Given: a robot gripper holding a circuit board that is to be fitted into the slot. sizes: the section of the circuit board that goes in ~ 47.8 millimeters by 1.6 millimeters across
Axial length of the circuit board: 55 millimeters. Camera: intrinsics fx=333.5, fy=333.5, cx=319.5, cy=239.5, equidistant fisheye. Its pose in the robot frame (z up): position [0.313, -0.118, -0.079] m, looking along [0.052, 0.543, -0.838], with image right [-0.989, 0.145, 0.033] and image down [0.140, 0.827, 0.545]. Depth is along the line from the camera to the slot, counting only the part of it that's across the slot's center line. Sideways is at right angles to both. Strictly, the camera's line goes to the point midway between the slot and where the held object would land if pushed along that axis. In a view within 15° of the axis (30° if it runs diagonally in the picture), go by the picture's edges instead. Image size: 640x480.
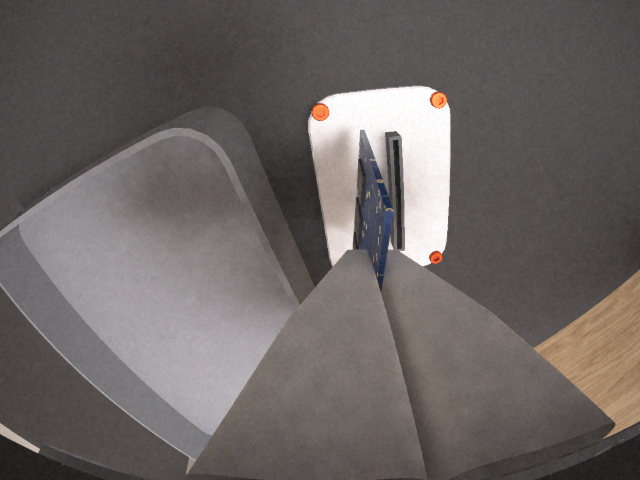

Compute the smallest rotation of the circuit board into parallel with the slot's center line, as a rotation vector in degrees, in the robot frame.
[2, -3, 0]

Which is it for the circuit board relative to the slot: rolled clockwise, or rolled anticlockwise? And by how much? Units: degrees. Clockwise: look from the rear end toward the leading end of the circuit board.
clockwise, 9°

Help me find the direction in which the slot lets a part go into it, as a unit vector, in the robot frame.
[0.00, 0.00, -1.00]

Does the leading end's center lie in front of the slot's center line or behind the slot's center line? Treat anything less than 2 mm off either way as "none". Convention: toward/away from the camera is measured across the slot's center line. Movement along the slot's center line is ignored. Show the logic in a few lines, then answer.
Leading end at (358, 191), slot at (398, 198)
Gap along the axis ≈ 3.6 mm
Pushed straight in, it lands at (357, 187)
Its miss has a component of 26.6 px toward the viewer
Scale that way ≈ 2.3 px/mm
Offset = 26.6 / 2.3 = 11.6 mm
Answer: in front

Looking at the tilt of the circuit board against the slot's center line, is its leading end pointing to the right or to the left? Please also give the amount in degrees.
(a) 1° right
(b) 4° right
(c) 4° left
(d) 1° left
b

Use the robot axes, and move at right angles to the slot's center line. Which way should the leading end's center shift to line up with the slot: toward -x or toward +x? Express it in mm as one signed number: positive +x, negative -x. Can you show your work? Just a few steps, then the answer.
Move to the right ≈ 13.0 mm, along [-0.95, -0.30, 0.00]
Move away from the viewer ≈ 11.6 mm, along [-0.30, 0.95, 0.00]
x: 13.0 × -0.95 + 11.6 × -0.3 = -15.8 mm
Answer: -15.8

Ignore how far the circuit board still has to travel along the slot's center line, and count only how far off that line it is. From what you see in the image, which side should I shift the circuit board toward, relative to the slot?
The right

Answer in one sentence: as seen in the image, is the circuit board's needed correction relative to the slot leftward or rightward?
Its needed correction is rightward.
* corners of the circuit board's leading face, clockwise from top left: (359, 130), (364, 130), (356, 243), (352, 243)
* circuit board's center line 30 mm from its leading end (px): (366, 238)
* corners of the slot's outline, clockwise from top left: (392, 140), (398, 139), (402, 248), (397, 249)
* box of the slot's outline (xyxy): [392, 139, 402, 249]
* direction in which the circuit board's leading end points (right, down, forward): [0.01, -0.58, 0.81]
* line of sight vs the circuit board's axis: 28°
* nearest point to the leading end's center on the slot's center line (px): (400, 203)
